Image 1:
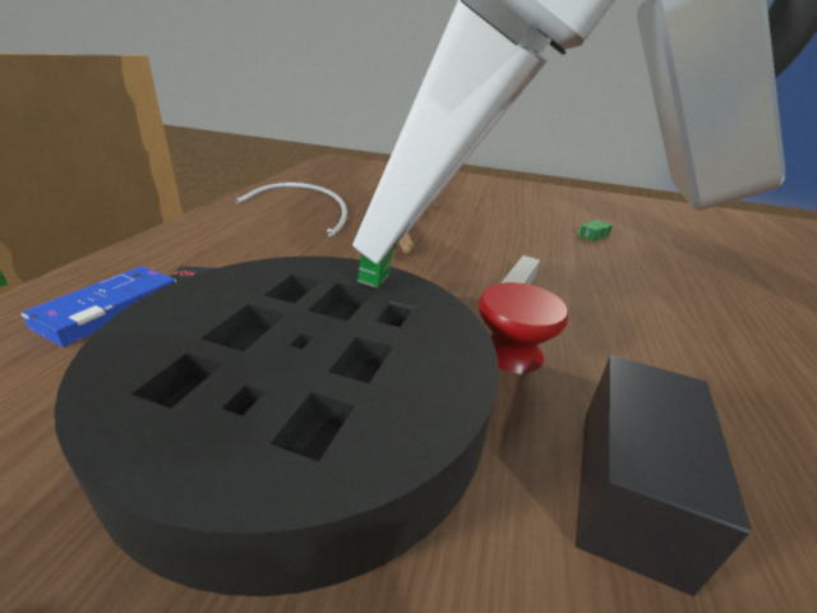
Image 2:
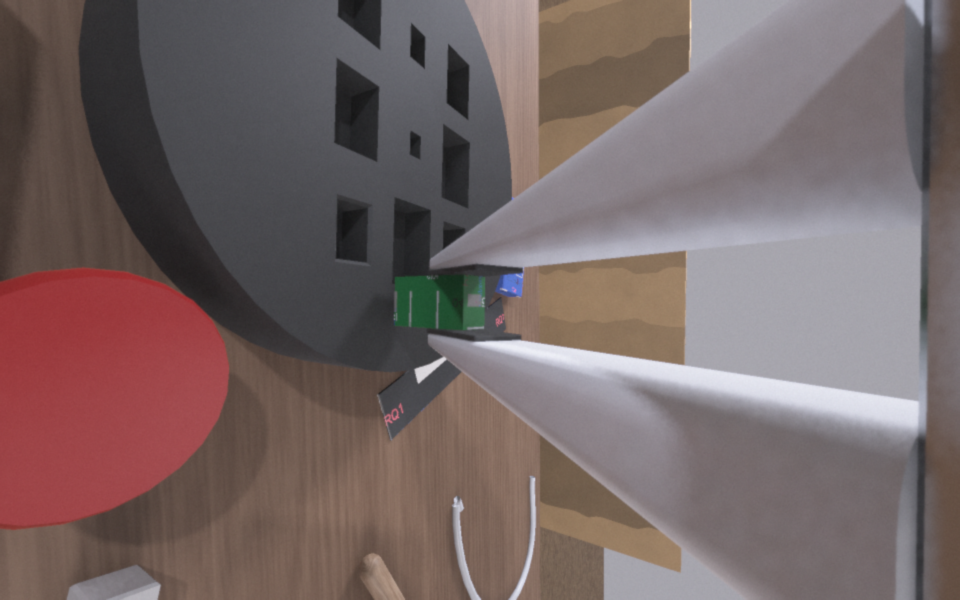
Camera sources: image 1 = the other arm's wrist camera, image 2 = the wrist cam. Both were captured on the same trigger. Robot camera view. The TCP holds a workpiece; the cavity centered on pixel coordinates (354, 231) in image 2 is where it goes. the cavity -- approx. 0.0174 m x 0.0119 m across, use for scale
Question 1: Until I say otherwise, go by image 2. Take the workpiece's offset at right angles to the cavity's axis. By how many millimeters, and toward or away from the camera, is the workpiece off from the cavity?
17 mm away from the camera.

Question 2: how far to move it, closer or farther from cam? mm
closer, 17 mm

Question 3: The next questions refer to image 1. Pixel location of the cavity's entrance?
(394, 313)

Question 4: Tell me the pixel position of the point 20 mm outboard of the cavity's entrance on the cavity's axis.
(397, 274)

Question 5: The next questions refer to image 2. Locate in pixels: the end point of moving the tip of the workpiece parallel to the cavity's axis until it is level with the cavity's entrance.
(397, 301)

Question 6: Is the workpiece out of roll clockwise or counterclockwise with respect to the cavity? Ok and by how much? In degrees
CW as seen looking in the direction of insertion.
0.0°

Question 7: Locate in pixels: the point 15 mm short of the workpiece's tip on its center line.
(439, 302)

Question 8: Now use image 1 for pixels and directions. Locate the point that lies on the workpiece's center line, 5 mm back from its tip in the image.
(375, 269)

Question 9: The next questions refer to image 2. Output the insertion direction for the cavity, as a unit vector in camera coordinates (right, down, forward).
[-0.86, -0.02, 0.50]

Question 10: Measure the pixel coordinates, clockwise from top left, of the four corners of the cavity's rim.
(339, 198), (370, 207), (369, 262), (337, 258)

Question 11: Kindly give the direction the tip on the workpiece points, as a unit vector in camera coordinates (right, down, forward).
[-0.81, -0.01, 0.59]

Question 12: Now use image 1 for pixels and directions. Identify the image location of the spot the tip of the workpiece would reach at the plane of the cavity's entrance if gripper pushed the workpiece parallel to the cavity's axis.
(373, 285)

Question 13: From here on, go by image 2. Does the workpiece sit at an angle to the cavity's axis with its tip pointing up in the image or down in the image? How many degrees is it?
1.1° down

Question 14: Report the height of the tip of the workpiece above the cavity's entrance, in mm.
4

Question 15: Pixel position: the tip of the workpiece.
(406, 301)

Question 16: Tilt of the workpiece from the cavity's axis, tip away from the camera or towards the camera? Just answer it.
away

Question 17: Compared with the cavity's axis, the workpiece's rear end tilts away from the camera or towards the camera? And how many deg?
5.7° towards

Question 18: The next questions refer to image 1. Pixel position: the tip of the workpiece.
(374, 277)

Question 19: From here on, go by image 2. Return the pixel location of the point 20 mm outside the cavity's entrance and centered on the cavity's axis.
(406, 226)
